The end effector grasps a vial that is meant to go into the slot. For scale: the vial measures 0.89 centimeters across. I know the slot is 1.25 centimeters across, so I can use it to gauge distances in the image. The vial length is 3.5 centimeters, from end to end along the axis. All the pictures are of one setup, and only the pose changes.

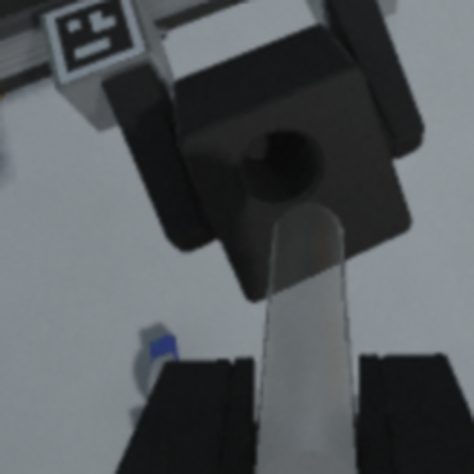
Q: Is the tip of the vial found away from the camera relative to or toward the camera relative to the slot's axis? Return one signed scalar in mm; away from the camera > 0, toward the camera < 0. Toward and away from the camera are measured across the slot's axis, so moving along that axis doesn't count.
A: -2.0

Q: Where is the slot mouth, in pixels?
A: [280, 170]

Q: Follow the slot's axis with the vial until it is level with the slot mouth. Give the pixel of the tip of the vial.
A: [279, 158]

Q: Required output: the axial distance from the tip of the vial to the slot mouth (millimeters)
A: 19.7 mm

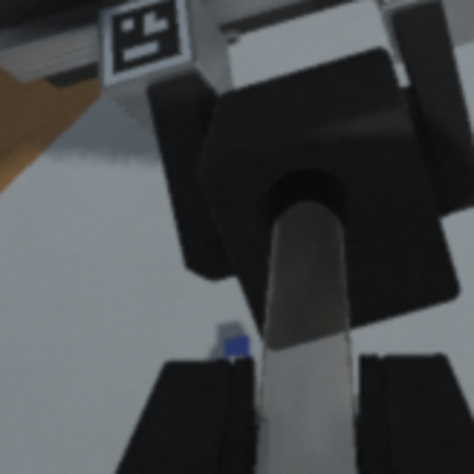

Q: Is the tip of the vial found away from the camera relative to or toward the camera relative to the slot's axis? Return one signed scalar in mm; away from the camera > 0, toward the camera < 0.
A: -1.8

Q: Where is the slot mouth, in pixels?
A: [307, 212]

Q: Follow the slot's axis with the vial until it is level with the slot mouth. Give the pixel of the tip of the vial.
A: [307, 201]

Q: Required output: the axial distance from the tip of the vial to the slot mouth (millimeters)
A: 6.7 mm

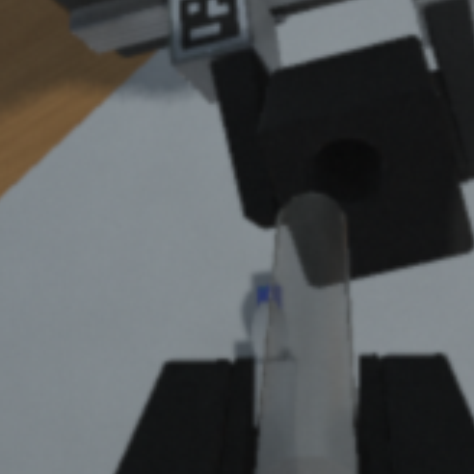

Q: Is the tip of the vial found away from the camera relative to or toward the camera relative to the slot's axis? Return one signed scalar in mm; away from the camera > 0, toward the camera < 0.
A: -8.4

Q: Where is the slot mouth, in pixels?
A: [348, 174]

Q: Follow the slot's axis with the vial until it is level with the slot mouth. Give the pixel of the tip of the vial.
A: [317, 128]

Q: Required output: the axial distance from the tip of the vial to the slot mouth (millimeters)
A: 23.7 mm

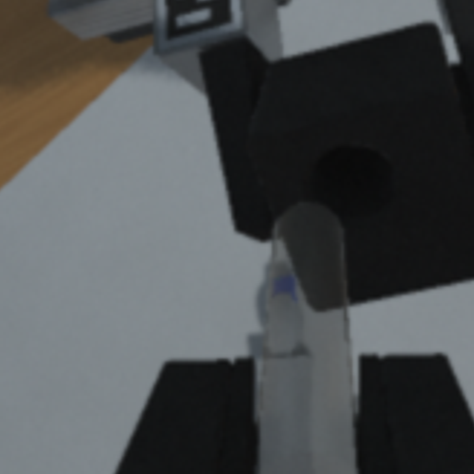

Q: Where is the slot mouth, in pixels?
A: [353, 186]

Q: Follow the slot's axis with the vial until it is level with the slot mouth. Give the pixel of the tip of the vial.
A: [313, 185]

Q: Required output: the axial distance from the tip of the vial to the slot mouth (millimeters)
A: 9.4 mm

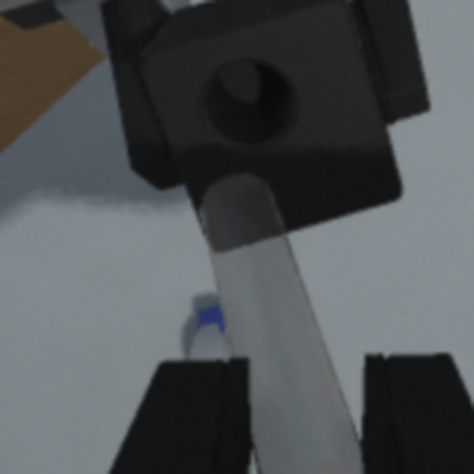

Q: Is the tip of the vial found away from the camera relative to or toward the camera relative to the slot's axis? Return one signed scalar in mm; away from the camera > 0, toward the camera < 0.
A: +6.7

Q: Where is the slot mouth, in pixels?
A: [248, 106]

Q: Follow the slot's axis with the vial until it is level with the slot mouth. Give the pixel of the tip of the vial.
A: [245, 150]

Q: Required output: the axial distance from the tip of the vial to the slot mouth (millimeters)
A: 13.3 mm

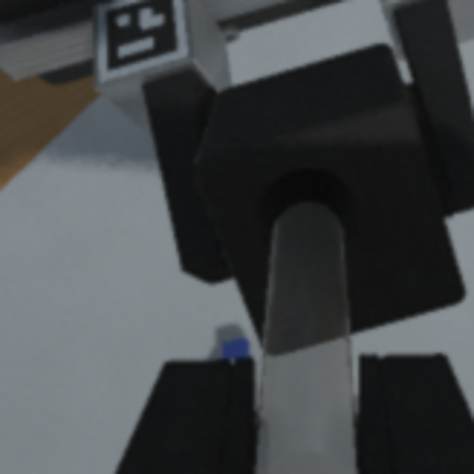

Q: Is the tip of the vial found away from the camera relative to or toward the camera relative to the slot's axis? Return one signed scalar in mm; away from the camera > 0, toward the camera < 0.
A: 0.0

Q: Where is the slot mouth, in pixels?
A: [307, 212]

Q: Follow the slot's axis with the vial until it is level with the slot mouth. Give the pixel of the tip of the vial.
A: [307, 212]

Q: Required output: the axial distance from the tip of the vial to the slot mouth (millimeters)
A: 3.9 mm

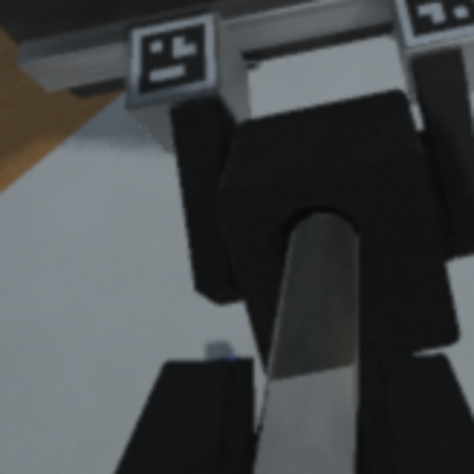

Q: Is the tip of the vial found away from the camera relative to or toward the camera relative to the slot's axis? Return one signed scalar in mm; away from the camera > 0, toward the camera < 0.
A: -6.5

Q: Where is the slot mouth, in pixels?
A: [318, 247]

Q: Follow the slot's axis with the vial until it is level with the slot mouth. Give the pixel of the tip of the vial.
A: [325, 206]

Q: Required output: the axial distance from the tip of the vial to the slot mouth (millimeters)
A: 8.5 mm

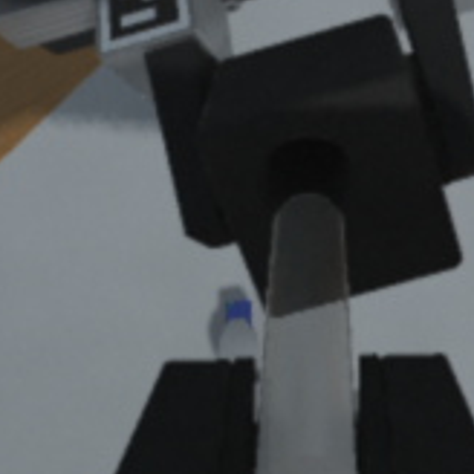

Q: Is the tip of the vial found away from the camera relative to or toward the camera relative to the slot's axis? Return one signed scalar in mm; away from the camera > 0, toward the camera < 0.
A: +1.6

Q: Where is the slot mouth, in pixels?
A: [308, 180]

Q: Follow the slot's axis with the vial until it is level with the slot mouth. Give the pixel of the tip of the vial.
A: [308, 190]

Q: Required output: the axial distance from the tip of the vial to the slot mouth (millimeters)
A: 6.6 mm
